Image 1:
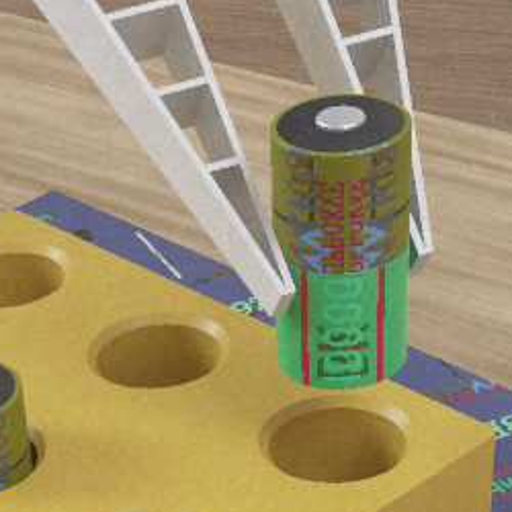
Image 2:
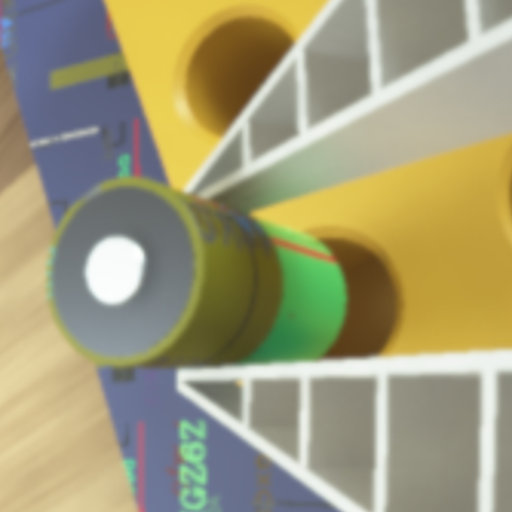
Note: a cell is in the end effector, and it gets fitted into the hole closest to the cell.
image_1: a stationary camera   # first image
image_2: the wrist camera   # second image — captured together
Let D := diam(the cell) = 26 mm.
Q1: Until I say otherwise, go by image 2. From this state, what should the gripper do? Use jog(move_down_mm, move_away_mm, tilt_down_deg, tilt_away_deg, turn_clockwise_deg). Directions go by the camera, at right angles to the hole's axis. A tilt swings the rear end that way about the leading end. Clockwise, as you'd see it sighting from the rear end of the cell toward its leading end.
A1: jog(-0.9, -0.6, 0, 0, 0)
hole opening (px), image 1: [336, 437]
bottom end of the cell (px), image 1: [340, 356]
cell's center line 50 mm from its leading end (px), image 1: [340, 122]
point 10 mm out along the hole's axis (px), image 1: [336, 396]
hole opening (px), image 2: [325, 306]
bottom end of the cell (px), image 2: [279, 301]
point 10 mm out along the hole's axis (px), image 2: [305, 302]
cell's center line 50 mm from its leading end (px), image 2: [118, 270]
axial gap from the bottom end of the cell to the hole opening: 19.8 mm
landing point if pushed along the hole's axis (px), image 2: [322, 310]
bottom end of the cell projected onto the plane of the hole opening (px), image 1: [341, 438]
